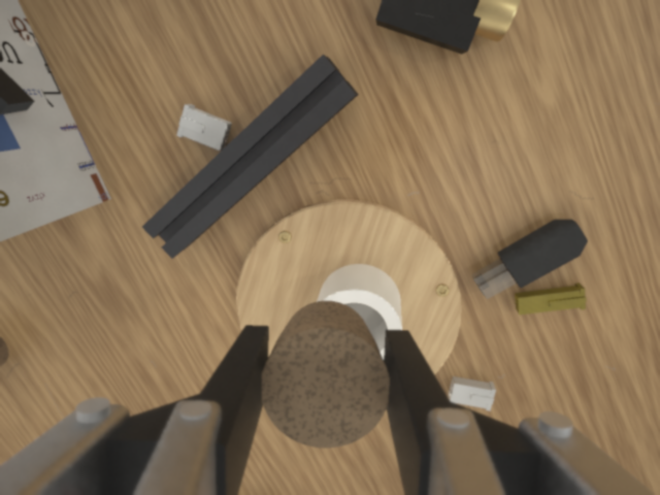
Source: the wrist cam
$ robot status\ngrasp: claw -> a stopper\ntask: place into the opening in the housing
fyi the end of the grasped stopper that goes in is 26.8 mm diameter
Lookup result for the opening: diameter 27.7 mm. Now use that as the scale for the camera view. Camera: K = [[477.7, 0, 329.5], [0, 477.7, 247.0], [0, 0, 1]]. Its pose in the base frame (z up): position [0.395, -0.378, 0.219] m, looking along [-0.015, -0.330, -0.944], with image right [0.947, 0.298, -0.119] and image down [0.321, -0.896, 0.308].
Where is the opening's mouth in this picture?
(355, 332)
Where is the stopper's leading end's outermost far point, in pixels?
(320, 381)
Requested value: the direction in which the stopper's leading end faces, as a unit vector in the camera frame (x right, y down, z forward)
[0.01, -0.19, 0.98]
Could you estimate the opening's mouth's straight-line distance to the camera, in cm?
20.6 cm
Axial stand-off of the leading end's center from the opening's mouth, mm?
66.4 mm
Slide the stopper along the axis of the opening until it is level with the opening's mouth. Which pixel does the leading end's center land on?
(347, 260)
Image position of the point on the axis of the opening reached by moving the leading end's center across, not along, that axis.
(339, 440)
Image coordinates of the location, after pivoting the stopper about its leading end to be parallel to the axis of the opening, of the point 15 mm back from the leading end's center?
(319, 372)
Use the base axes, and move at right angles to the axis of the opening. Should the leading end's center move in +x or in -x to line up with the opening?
+x
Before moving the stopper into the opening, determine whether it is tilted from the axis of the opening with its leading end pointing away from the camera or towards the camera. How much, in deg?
8° away
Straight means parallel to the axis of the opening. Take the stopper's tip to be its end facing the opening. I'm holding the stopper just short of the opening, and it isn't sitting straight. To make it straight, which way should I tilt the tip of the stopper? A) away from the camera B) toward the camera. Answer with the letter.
B
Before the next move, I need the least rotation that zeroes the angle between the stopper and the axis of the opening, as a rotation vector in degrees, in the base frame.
[9, -4, 0]
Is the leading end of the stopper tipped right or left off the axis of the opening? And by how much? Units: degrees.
5° left
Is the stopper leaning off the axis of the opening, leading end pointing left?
yes
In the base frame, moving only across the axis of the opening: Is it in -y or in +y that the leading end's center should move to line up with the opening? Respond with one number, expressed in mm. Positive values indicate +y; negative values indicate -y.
-29.5
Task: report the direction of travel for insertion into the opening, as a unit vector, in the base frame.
[0.00, 0.00, -1.00]
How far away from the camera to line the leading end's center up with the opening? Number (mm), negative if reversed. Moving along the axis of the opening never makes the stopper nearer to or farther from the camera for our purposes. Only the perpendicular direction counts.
31.2
